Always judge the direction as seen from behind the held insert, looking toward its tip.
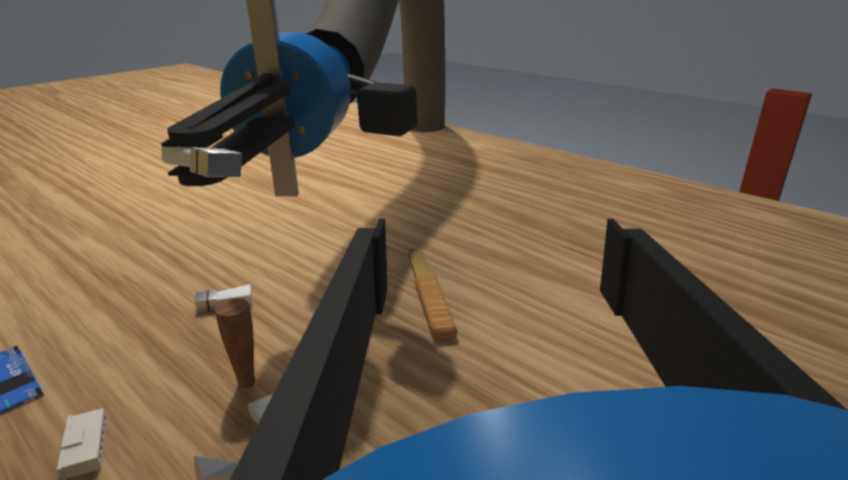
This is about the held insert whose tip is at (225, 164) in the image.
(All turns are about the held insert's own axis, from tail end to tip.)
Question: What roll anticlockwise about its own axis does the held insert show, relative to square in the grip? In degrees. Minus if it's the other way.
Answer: 16

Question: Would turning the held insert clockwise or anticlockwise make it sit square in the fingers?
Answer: clockwise
